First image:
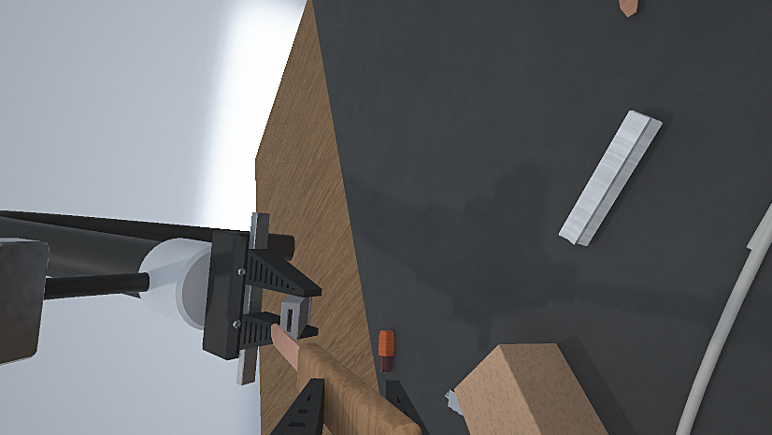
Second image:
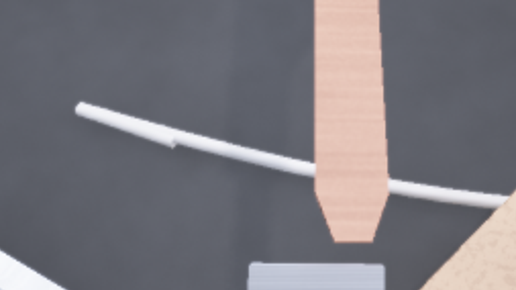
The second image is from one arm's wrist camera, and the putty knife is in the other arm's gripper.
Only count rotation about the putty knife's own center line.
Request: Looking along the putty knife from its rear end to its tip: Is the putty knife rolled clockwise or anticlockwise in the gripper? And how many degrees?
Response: anticlockwise, 0.1°
